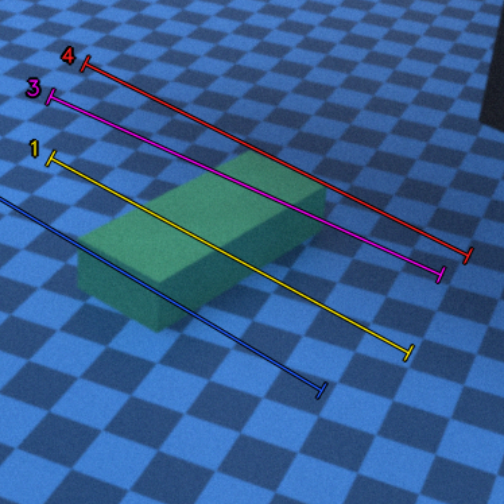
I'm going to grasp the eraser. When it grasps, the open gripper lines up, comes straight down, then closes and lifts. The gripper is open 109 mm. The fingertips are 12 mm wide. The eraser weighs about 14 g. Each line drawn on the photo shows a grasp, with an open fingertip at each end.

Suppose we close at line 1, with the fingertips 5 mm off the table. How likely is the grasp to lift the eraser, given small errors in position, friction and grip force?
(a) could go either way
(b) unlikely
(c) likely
c
